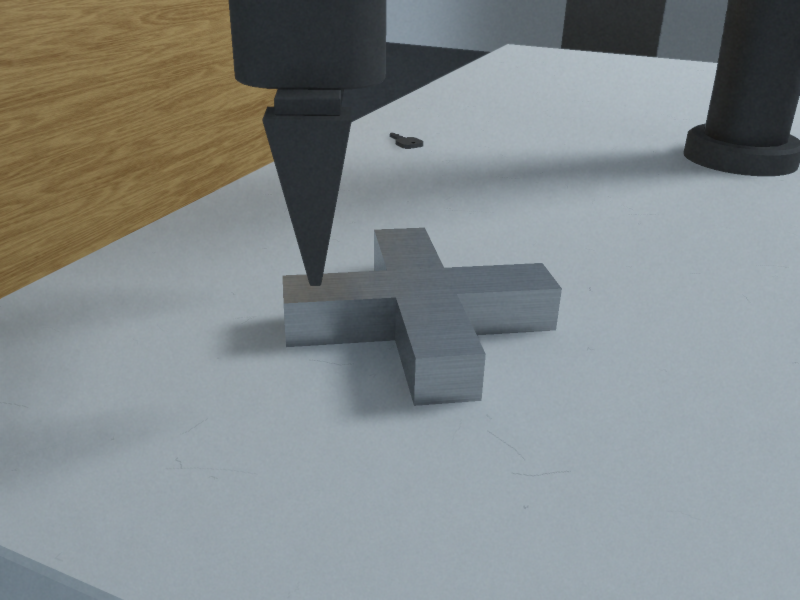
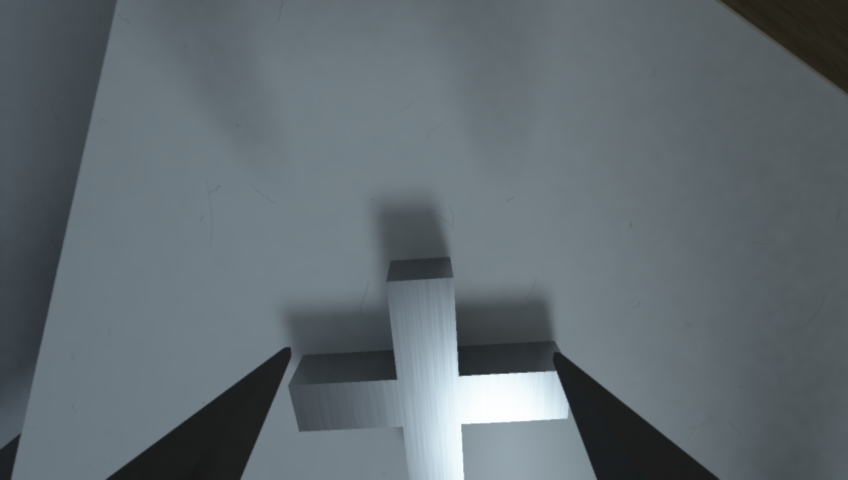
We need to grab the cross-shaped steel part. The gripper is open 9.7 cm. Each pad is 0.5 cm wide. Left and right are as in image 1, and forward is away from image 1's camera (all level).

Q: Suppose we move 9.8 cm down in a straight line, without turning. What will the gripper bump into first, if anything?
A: The table
